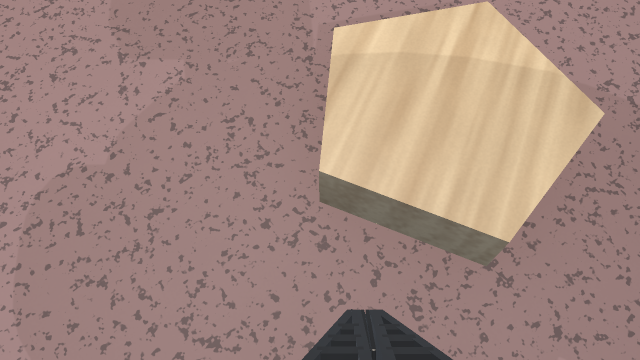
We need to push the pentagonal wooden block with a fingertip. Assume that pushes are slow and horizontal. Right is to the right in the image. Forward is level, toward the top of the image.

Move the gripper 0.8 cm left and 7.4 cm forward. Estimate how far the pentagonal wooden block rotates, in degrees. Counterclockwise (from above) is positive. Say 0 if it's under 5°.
-36
